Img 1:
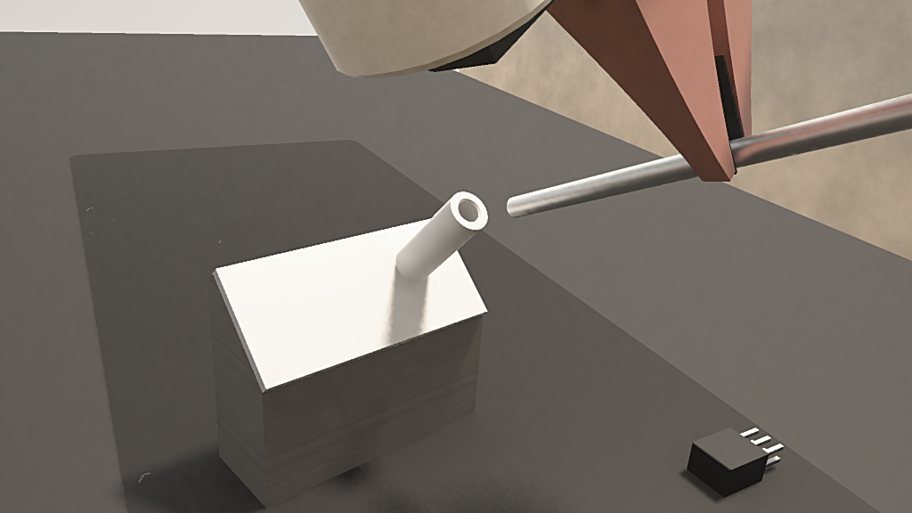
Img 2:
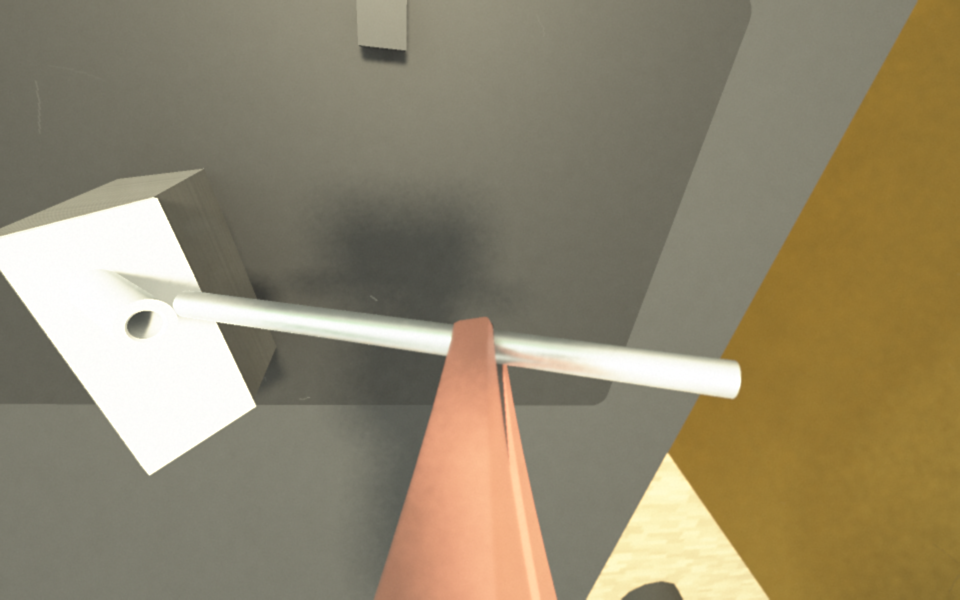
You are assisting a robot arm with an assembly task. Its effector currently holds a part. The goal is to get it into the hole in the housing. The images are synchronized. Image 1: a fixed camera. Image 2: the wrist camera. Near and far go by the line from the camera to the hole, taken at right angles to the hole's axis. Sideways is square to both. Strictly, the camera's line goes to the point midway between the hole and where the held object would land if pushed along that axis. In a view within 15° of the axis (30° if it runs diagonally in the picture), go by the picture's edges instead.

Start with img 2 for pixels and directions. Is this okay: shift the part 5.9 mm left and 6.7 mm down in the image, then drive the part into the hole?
Not yet. Swing the part's back end 20.5° left, pivoting on its tip. Then make that move, and slide it straight in.
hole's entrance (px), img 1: (469, 210)
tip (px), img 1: (514, 207)
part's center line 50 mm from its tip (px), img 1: (650, 174)
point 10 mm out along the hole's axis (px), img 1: (487, 193)
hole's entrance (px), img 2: (146, 325)
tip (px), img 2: (186, 303)
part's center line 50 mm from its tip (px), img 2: (381, 330)
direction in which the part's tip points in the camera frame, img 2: [-0.96, -0.10, 0.26]
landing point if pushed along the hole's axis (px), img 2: (166, 292)
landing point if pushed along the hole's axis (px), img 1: (493, 226)
